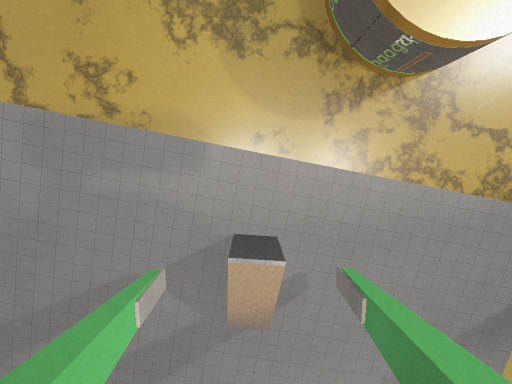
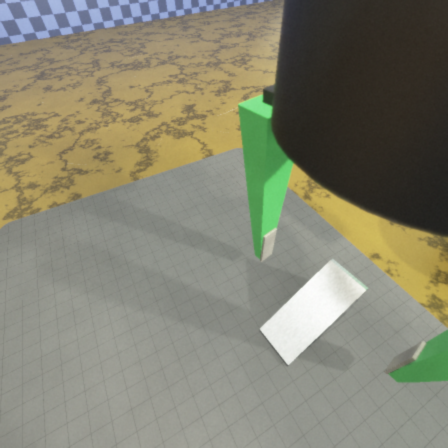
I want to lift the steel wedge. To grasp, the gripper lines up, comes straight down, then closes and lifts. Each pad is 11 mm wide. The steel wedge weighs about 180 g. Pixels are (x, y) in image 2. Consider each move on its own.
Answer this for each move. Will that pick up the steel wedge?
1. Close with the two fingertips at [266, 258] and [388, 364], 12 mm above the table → Yes.
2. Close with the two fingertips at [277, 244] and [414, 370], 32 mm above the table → No.
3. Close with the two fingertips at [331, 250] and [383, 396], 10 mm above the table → No.
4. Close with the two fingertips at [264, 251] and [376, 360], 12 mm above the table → Yes.
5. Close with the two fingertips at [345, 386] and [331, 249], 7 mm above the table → No.
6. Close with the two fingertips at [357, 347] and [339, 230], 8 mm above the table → No.
